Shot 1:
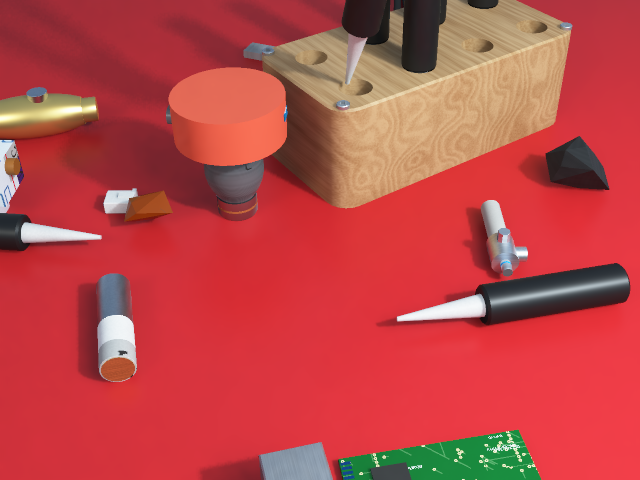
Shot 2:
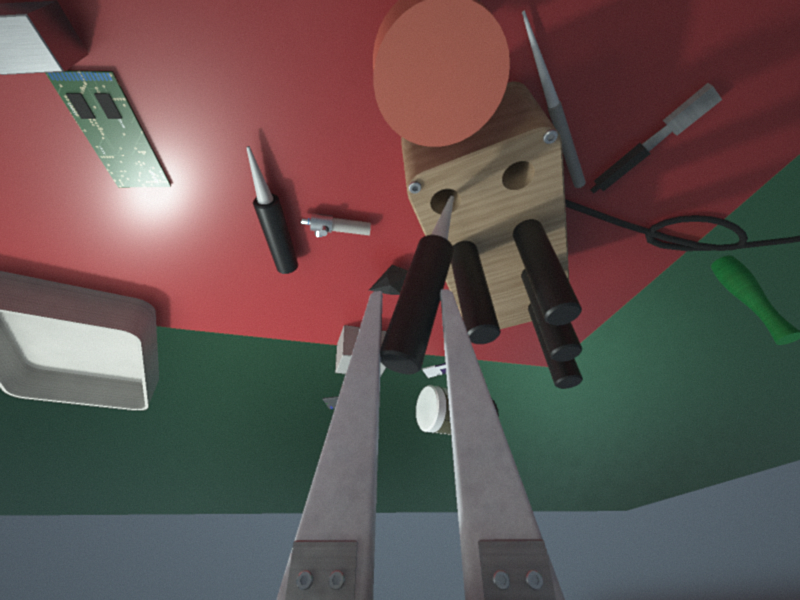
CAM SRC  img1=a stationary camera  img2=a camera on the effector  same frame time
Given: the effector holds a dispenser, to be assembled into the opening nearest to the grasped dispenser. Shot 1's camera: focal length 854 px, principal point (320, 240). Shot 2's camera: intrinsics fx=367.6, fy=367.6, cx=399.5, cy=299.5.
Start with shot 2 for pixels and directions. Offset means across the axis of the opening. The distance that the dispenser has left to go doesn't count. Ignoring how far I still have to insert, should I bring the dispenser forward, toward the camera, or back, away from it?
I should bring it back.
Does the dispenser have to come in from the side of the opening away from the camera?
No
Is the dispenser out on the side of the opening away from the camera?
No
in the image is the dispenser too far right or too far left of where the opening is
too far right
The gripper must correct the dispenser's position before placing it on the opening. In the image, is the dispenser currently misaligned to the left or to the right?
To the right
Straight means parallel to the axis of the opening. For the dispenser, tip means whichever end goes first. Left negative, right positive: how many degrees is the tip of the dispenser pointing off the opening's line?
20°
